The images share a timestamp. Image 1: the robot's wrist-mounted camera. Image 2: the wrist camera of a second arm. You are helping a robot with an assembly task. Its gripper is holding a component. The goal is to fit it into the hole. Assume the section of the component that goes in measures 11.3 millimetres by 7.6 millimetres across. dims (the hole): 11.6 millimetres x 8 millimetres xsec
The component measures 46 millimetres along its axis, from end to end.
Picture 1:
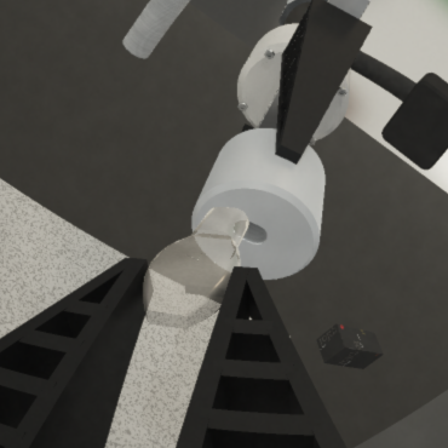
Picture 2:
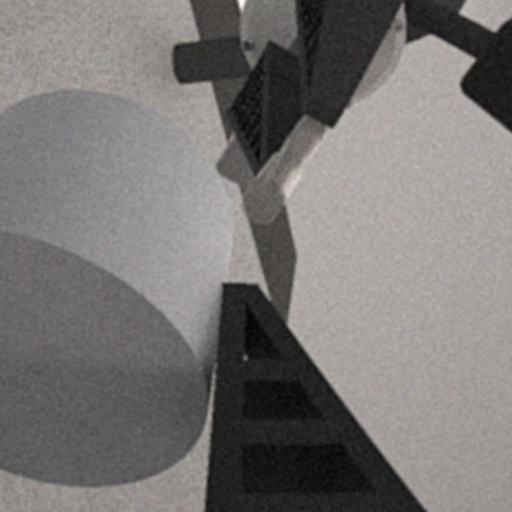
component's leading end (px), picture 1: (227, 220)
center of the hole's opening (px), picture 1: (250, 232)
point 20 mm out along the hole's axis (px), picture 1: (238, 274)
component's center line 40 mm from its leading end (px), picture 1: (177, 301)
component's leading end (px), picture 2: (261, 201)
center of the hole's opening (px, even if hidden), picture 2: (106, 222)
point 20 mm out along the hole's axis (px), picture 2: (131, 162)
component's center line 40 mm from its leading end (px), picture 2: (306, 138)
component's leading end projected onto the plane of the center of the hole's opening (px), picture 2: (254, 288)
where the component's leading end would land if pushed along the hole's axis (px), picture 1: (247, 165)

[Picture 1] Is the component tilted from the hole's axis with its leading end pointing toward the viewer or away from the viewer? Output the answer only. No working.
away

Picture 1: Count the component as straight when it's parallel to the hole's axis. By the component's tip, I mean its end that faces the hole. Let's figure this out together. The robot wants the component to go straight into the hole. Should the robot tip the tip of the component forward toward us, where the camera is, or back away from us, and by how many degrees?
Forward toward us, 15.4 degrees.

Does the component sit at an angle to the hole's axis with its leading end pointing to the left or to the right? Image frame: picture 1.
right

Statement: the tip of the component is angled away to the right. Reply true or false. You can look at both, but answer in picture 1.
true

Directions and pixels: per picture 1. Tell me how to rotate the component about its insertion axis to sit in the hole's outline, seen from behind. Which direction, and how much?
Clockwise, 27.2 degrees

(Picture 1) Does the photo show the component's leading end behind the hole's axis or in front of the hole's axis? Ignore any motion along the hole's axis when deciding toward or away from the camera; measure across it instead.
in front

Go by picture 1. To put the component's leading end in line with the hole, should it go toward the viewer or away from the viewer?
away

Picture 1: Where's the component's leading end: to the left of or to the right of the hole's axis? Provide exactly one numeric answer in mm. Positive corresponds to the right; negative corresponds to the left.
-7.2
